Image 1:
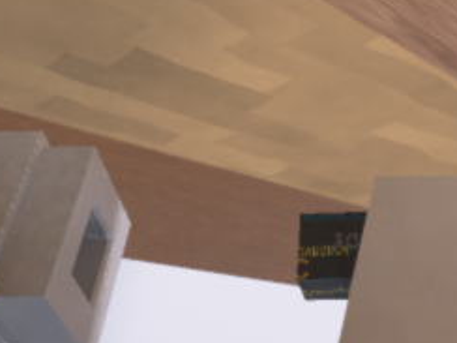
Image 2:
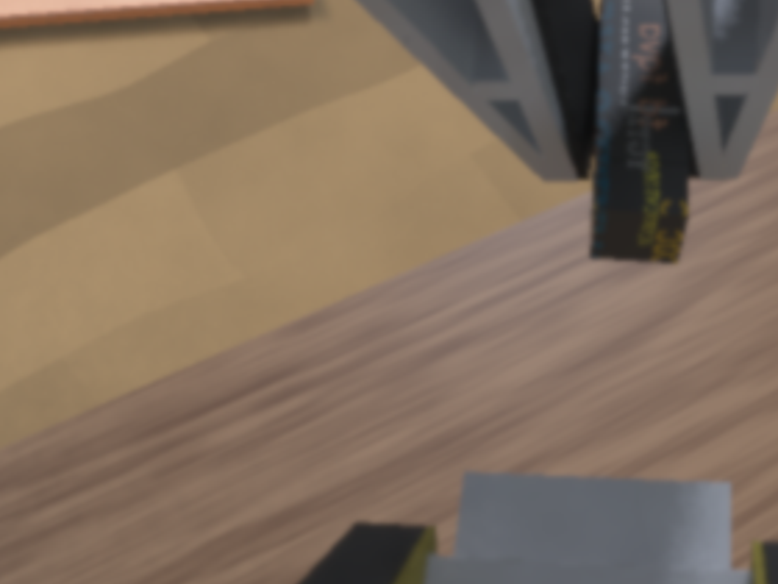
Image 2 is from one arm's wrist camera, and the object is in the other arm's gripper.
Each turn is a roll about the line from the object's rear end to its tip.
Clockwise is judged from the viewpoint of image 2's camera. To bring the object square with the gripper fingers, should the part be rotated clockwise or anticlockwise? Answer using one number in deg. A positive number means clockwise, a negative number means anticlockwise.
-12
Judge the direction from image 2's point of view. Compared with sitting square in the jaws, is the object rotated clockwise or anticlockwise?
Clockwise
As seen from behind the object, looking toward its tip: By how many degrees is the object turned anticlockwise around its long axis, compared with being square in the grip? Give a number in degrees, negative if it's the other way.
+12
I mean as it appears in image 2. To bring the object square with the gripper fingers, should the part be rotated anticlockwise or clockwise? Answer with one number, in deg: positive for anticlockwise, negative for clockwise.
+12
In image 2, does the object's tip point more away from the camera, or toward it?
Toward
